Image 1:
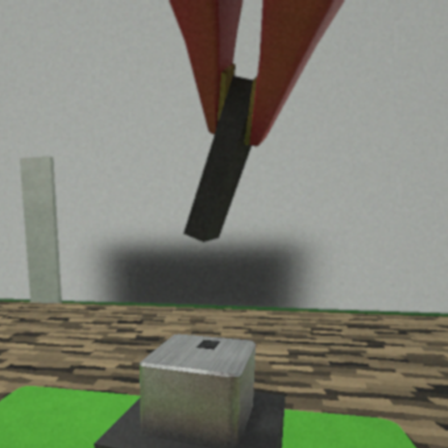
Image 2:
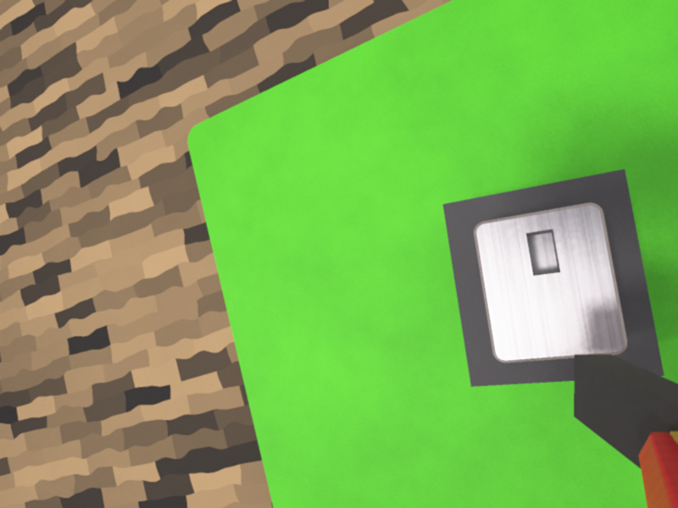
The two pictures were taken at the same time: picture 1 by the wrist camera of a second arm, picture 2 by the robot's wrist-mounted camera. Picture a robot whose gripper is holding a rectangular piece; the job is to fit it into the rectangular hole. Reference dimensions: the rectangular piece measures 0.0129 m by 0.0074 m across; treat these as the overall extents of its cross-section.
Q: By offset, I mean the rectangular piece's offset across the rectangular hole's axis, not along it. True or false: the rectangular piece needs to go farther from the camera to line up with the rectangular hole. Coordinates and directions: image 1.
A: True
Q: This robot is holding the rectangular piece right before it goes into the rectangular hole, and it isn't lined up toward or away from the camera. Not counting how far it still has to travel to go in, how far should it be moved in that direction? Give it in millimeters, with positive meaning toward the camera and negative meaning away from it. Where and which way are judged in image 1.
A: -30.2 mm
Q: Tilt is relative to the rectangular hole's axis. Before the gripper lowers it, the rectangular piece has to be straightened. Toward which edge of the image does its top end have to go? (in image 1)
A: Left
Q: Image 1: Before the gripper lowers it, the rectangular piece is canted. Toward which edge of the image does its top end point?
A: Right
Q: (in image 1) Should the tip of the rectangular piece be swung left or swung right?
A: It should be swung right.
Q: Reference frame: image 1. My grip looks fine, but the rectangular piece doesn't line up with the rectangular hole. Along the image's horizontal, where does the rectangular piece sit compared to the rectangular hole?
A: To the left of it.
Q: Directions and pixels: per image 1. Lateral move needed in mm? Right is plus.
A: 3.2 mm
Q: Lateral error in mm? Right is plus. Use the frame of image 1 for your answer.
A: -3.2 mm
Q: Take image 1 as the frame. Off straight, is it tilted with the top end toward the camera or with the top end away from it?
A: Top toward
